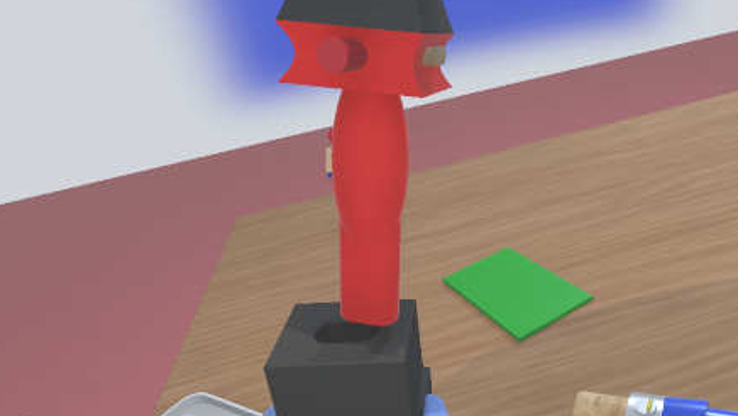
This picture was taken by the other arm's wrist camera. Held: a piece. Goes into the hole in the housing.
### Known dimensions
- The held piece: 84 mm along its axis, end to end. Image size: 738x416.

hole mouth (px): [345, 329]
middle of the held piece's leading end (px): [369, 316]
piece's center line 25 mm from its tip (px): [370, 207]
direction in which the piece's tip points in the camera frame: [-0.09, 0.94, 0.34]
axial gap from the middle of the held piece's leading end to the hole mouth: 2 mm
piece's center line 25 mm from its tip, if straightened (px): [353, 213]
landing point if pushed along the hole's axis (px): [371, 324]
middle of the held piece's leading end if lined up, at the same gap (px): [344, 321]

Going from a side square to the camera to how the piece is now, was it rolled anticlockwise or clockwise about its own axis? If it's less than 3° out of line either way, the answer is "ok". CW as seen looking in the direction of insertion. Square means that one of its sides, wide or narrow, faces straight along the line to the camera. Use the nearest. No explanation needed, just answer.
clockwise

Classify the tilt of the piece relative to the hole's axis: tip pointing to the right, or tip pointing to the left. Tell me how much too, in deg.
left, 8.0°

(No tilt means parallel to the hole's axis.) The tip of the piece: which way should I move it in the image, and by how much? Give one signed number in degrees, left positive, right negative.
-8.0°

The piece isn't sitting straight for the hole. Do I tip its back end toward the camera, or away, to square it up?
Toward

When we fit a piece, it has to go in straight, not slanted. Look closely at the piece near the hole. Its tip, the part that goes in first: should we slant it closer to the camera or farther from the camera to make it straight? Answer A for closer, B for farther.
B

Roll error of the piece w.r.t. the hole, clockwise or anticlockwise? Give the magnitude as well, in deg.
clockwise, 11.6°

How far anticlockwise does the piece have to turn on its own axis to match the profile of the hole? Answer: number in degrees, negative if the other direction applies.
+11.6
